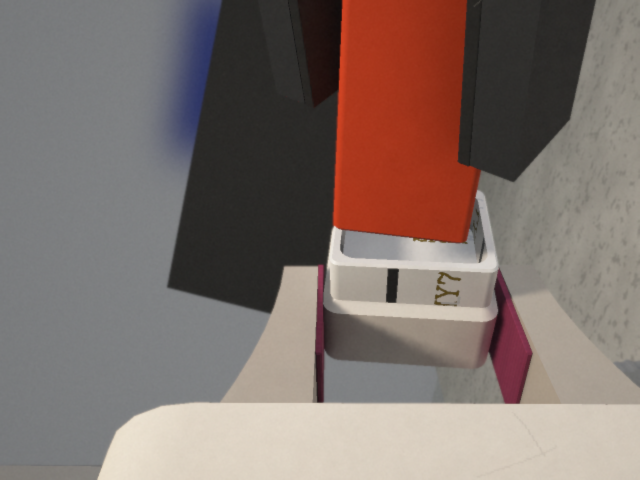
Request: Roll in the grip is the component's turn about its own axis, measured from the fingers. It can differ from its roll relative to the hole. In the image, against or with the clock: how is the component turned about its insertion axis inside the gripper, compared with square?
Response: against the clock

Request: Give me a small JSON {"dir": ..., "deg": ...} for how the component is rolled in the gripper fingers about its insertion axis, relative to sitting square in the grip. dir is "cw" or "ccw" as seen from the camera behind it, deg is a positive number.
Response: {"dir": "ccw", "deg": 31}

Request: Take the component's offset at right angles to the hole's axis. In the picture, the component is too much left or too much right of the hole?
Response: Too much left

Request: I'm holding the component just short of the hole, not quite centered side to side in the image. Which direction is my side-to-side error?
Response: Leftward.

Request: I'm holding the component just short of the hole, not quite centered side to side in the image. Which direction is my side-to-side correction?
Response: Rightward.

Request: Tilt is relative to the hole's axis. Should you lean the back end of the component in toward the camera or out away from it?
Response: toward

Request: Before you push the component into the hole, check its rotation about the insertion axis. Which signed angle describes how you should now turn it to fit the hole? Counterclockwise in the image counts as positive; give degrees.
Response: +4°

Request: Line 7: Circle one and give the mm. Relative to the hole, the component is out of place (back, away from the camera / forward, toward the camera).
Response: Forward, toward the camera, 1.4 mm

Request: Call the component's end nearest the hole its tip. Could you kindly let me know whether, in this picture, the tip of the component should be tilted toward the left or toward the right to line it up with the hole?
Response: The tip should be tilted toward the right.
